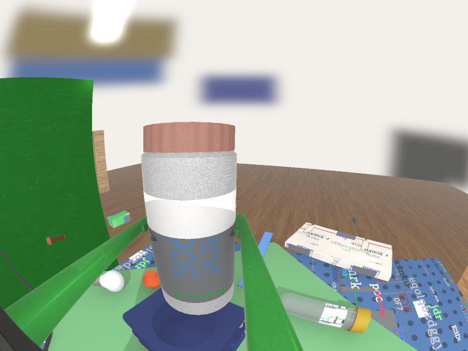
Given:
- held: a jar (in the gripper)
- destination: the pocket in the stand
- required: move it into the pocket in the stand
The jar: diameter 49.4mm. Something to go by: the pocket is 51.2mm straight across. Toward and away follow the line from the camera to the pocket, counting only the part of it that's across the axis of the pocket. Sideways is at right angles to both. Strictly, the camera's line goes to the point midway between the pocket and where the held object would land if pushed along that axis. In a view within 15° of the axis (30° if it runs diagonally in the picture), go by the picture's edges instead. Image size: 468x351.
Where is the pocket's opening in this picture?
(183, 320)

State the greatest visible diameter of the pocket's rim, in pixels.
65 px

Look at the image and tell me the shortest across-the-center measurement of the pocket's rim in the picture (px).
50 px

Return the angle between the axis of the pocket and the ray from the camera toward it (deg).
34 deg

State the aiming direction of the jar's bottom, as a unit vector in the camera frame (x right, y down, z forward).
[-0.02, 0.98, 0.19]

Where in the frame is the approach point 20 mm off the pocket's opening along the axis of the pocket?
(178, 305)

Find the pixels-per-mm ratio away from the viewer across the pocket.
1.0

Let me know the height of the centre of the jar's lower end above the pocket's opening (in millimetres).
29.5 mm

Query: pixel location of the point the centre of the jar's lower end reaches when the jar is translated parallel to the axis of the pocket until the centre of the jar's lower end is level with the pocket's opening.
(202, 312)

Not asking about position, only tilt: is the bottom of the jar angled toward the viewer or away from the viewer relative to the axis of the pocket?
Toward

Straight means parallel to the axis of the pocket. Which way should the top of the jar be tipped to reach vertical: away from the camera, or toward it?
toward

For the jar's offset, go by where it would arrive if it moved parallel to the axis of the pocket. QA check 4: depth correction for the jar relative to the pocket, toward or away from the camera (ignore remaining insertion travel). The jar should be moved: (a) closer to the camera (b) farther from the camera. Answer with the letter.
a

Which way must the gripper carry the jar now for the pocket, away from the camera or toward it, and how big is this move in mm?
Toward the camera, 4.5 mm.

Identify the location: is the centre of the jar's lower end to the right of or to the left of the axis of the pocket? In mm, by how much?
Right, 16.2 mm

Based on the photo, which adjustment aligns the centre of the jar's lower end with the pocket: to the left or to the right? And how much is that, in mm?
Left, 16.2 mm
